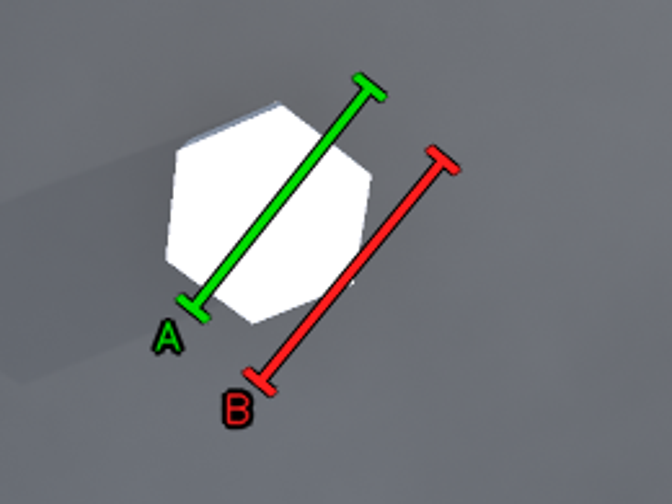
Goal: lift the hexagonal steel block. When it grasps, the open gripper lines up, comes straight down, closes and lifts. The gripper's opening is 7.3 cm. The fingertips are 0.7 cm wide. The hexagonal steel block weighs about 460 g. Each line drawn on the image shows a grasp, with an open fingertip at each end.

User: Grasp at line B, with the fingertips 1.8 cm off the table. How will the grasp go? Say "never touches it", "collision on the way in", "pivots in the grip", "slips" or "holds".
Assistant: slips
